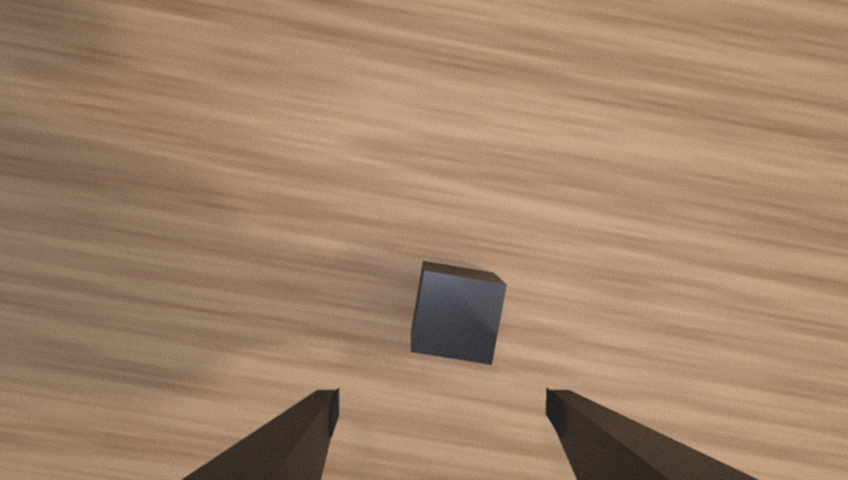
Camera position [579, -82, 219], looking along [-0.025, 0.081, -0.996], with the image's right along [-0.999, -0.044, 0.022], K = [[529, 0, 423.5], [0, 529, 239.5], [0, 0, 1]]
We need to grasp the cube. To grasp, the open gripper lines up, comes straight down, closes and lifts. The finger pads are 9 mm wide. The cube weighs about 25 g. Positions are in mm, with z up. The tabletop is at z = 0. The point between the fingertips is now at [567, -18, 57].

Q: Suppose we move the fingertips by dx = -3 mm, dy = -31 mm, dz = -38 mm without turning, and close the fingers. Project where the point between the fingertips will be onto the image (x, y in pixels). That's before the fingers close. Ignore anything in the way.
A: [448, 284]

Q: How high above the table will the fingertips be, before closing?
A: 18 mm

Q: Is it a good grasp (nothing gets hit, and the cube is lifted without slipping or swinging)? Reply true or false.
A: true
